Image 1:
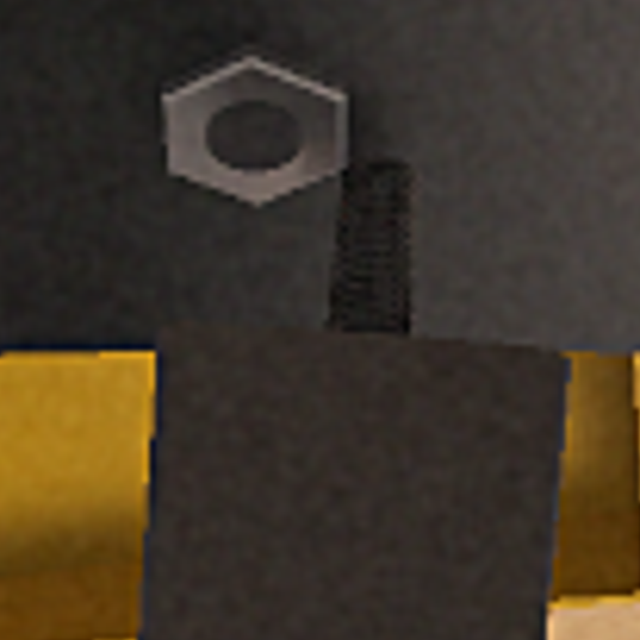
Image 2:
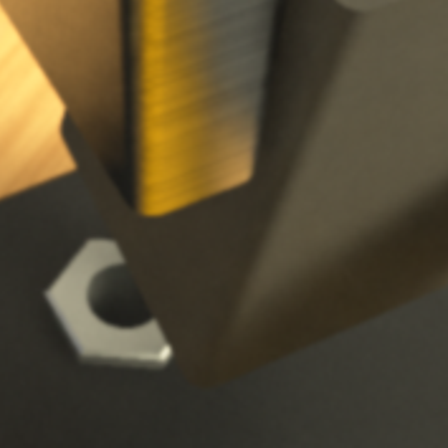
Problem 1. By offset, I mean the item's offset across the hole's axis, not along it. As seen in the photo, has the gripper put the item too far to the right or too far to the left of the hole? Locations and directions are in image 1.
It has put it too far to the right.

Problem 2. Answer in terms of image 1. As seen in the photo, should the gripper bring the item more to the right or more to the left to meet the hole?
It should bring it more to the left.

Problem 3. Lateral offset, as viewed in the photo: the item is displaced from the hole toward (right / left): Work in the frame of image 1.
Right

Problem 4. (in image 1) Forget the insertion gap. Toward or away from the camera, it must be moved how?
Toward the camera

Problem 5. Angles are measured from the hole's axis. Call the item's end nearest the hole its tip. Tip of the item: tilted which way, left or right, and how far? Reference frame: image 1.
4° to the right

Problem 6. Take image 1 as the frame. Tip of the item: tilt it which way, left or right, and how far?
4° to the left

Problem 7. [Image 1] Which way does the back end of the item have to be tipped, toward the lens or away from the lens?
Toward the lens

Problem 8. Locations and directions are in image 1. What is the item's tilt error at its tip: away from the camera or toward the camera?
The tip is off by 12° toward the camera.

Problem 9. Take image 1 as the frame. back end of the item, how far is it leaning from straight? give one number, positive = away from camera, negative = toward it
+12°
